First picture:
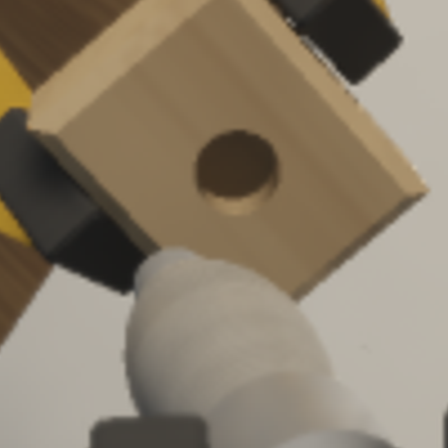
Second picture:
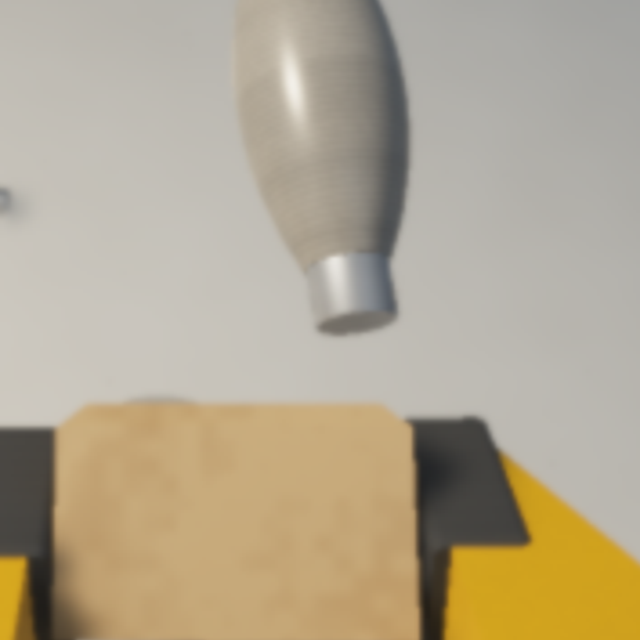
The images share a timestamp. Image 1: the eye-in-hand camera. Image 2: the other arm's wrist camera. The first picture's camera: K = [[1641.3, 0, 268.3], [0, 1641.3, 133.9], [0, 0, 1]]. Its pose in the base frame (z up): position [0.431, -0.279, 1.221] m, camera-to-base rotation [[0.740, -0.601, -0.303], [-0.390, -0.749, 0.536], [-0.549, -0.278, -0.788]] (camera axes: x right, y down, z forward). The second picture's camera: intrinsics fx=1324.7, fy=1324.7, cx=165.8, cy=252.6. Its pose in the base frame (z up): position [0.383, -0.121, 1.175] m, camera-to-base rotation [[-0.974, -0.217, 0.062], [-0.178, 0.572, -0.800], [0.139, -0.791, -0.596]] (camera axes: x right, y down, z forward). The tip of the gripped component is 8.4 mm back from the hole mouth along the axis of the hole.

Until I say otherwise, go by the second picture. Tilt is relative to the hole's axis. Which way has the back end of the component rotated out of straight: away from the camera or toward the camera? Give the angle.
Away from the camera, 6°

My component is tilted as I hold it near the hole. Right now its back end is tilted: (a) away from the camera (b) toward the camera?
a

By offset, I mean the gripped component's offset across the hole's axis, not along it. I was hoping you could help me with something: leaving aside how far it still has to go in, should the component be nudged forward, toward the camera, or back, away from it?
forward

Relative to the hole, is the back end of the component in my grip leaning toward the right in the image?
No

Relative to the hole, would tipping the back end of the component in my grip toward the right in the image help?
Yes
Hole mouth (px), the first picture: (237, 172)
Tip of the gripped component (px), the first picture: (171, 285)
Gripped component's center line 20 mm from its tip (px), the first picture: (224, 369)
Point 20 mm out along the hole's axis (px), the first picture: (257, 237)
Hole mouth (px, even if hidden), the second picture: (235, 423)
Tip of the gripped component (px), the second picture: (356, 323)
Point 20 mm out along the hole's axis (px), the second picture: (233, 183)
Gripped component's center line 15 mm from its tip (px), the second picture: (329, 158)
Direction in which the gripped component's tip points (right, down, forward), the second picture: [0.11, 0.94, -0.33]
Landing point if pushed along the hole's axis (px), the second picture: (359, 425)
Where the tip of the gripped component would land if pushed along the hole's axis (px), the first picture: (167, 255)

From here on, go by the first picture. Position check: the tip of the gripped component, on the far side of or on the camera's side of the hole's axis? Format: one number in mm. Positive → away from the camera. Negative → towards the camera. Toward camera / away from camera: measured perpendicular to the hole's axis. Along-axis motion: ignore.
6

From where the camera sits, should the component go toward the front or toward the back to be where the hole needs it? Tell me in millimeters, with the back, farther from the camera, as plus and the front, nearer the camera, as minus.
-6 mm
